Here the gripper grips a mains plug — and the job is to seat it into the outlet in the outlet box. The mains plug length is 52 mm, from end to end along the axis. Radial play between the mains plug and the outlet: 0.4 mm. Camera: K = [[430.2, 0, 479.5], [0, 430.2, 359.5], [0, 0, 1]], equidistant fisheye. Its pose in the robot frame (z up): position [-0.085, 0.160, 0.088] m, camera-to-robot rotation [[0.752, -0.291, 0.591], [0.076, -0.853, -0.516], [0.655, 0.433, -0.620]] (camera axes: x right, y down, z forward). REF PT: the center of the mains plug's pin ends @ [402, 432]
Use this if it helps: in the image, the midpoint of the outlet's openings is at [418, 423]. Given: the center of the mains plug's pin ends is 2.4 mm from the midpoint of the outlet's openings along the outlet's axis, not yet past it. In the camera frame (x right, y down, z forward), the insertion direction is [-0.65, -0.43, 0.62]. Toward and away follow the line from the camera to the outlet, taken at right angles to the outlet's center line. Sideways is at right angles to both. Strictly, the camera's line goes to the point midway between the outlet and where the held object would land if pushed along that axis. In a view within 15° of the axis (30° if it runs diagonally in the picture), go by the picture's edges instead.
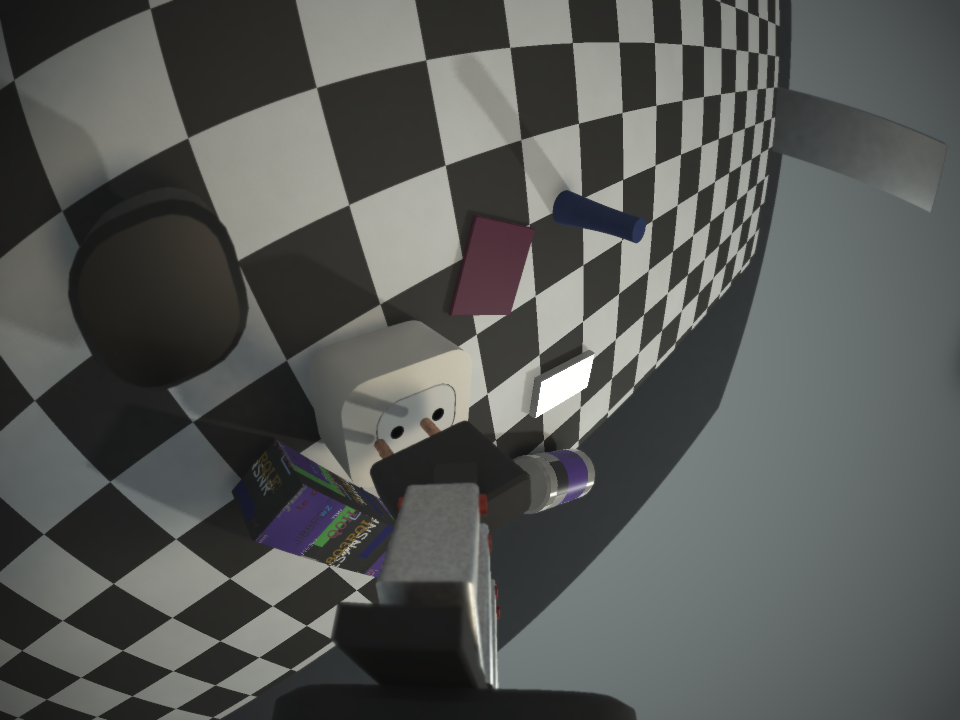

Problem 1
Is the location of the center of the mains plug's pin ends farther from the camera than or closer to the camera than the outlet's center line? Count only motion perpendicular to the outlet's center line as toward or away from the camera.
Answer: closer

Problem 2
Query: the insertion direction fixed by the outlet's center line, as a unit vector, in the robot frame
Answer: [0.00, 0.00, -1.00]

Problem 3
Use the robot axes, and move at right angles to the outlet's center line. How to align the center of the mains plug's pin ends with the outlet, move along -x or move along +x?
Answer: +x

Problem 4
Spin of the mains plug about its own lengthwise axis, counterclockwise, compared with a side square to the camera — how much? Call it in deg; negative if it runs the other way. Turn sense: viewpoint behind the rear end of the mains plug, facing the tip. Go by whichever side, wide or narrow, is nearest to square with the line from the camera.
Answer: -19

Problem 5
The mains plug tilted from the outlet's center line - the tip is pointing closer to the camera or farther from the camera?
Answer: farther

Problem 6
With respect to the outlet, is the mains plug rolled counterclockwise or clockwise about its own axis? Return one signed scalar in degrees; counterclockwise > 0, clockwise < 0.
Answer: 8

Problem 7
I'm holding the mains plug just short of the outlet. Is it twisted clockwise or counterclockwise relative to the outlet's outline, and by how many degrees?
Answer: Counterclockwise, 8 degrees.

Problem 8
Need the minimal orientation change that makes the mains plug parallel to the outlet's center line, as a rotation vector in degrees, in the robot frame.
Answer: [6, 8, 0]

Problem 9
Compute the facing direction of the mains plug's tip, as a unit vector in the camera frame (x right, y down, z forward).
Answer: [-0.55, -0.37, 0.75]

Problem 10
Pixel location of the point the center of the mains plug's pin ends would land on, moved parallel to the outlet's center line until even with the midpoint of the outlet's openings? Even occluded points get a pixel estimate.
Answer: [398, 429]

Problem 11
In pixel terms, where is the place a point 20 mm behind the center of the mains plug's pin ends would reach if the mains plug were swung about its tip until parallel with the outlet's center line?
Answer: [434, 464]

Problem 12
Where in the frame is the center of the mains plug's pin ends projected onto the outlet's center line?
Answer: [421, 426]
